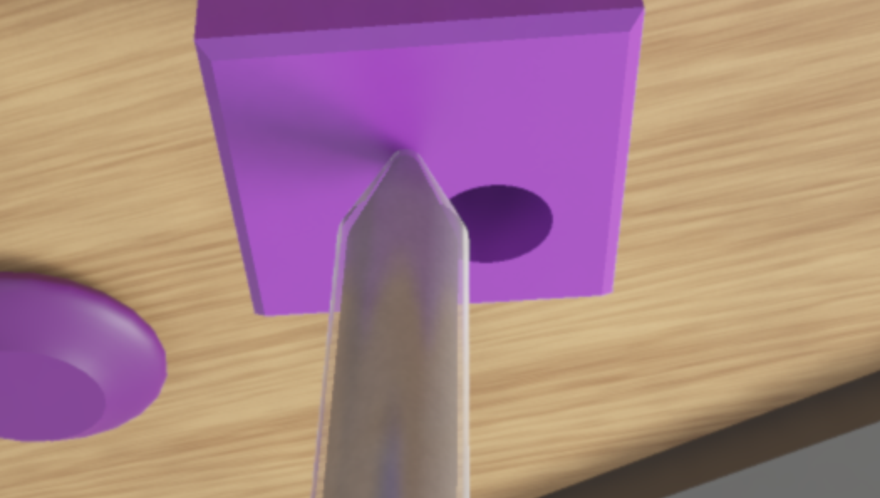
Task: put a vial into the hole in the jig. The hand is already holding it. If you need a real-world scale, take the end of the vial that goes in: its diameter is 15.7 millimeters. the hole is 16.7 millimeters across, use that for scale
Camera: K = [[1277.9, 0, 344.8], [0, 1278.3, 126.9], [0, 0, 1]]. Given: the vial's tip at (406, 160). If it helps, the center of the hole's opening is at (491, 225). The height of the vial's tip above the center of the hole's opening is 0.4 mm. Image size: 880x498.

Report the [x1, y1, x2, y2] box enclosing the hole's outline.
[431, 184, 552, 262]
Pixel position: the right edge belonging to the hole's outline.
(553, 219)
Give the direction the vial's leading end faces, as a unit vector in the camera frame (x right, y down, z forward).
[0.07, -0.66, 0.75]
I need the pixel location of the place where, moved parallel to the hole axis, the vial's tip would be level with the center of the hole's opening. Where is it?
(406, 158)
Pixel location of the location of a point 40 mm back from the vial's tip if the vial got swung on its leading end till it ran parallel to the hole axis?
(424, 436)
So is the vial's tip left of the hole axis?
yes
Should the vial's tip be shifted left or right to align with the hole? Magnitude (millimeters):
right, 10.4 mm
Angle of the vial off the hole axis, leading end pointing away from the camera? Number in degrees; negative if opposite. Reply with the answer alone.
+5
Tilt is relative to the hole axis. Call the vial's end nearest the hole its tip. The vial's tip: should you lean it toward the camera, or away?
toward
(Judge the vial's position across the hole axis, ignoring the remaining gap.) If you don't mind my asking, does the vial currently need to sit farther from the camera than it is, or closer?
farther
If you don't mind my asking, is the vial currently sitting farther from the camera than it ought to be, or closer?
closer
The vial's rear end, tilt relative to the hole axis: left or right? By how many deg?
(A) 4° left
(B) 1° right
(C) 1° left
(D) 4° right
A
